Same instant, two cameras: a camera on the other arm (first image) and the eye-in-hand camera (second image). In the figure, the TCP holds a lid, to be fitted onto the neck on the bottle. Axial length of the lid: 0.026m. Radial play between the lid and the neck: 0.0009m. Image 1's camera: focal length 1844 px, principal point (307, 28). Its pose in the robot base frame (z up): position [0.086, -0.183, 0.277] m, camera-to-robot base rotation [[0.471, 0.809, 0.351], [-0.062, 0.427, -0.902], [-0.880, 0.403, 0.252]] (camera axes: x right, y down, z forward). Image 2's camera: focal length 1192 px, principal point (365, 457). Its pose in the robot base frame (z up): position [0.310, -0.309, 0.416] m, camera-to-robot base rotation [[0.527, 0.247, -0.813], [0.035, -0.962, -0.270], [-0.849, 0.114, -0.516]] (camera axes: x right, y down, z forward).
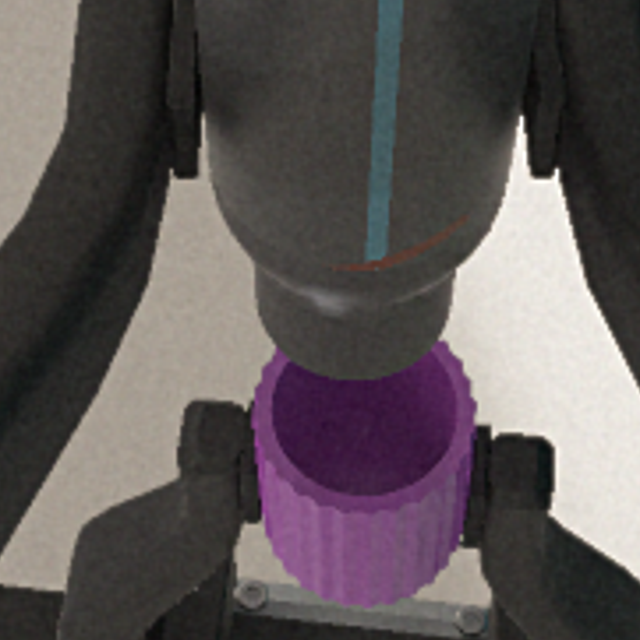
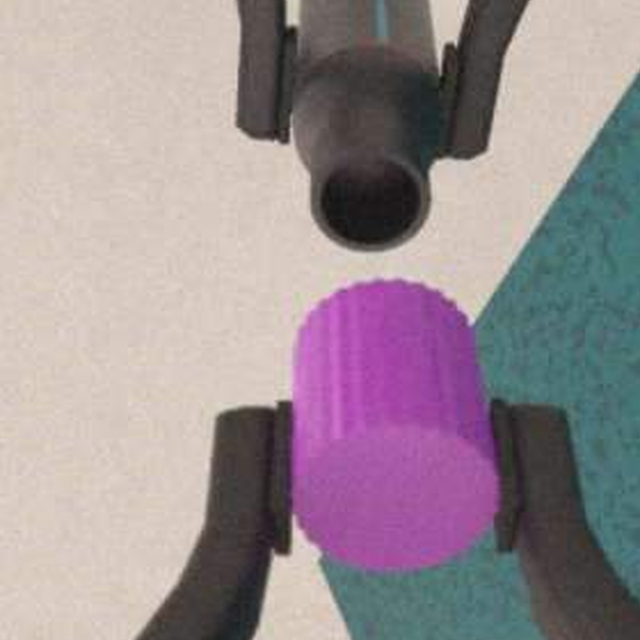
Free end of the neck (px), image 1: (353, 292)
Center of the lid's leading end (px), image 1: (364, 408)
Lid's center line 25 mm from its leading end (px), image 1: (363, 504)
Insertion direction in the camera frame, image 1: [0.00, -0.60, -0.80]
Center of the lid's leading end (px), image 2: (385, 354)
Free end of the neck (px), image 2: (370, 202)
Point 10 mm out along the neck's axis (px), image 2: (371, 241)
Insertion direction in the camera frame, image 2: [-0.01, -0.68, 0.73]
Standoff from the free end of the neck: 30.2 mm
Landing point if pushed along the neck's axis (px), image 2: (379, 223)
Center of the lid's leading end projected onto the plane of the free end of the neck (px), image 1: (372, 260)
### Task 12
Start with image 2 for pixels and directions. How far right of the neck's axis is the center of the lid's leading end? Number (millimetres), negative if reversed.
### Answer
+1.3
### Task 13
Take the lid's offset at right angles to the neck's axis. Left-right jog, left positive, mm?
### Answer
1.3 mm
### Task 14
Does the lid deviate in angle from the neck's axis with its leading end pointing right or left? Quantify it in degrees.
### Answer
Left, 1 degree
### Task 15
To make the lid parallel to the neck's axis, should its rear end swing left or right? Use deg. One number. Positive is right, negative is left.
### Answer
-1
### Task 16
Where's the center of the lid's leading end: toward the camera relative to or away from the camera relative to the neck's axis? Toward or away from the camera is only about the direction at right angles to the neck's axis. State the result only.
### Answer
Away
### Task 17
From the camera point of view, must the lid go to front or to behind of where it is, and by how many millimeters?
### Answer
To front, 3.5 mm
